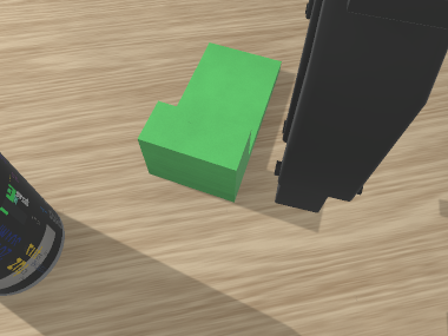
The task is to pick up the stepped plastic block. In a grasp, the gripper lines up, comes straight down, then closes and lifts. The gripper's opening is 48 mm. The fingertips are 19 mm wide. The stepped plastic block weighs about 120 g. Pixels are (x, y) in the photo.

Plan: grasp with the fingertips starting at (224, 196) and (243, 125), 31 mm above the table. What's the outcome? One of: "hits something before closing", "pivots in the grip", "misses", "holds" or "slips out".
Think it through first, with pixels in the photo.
Way in: clear.
The fingers overlap it by 16 mm from their tips.
Width at the pads: 28 mm
Once gripped, the pads press on it head-on.
Weight: about 120 g
Center of mass: (211, 126), 35 mm horizontally from the middle of where it's gripped
The pads can hold that.
Answer: holds
